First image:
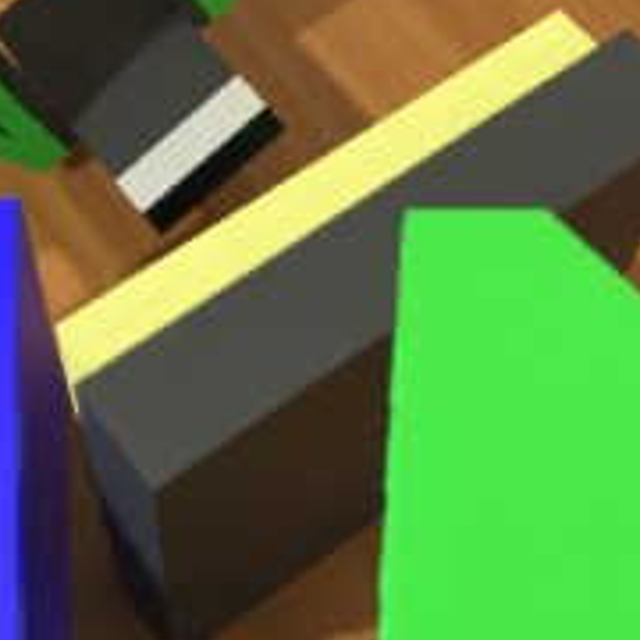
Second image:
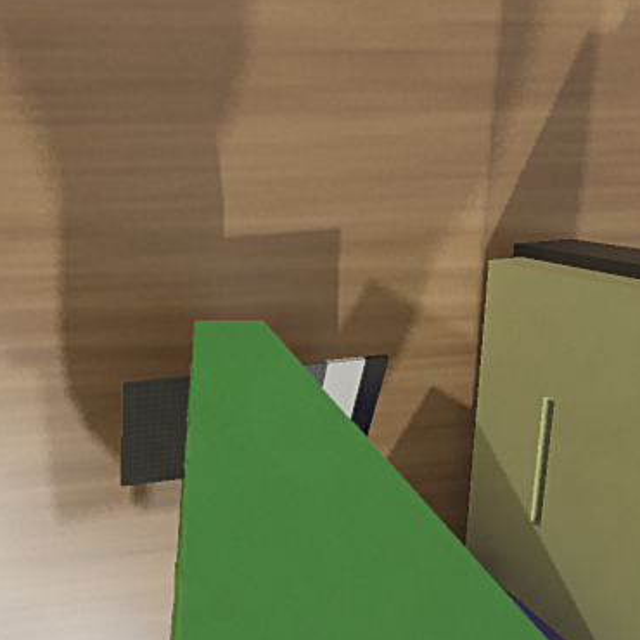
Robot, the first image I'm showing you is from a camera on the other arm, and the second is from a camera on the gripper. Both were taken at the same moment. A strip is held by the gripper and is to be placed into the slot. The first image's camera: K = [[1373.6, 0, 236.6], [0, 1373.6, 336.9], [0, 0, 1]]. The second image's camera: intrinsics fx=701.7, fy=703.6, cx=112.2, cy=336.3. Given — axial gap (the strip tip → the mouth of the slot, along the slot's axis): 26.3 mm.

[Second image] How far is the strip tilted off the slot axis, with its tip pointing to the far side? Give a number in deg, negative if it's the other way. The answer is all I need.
0

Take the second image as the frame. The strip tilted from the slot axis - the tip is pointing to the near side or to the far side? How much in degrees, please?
0 degrees

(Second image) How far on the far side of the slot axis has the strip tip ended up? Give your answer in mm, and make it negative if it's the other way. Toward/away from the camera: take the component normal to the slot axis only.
1.1

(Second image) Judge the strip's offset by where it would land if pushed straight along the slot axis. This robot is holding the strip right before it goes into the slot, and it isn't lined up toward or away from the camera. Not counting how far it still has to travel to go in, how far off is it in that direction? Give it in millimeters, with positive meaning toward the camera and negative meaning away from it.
-1.1 mm

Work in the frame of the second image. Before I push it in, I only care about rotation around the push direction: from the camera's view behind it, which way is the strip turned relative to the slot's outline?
Clockwise

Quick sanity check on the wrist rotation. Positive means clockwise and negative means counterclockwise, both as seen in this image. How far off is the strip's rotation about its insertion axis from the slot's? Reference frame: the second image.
20°
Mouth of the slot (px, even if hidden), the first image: (287, 353)
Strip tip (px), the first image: (223, 182)
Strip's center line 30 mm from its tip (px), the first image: (91, 30)
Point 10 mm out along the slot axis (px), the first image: (235, 291)
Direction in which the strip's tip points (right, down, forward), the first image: [0.60, 0.72, -0.35]
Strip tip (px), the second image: (373, 408)
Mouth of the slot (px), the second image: (541, 463)
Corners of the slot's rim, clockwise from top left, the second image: (544, 398), (552, 402), (539, 526), (531, 521)
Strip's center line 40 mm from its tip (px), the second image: (131, 436)
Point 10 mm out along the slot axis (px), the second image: (485, 470)
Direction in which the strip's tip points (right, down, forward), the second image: [0.99, -0.09, 0.14]
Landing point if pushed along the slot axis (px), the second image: (520, 391)
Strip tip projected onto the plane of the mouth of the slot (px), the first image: (352, 330)
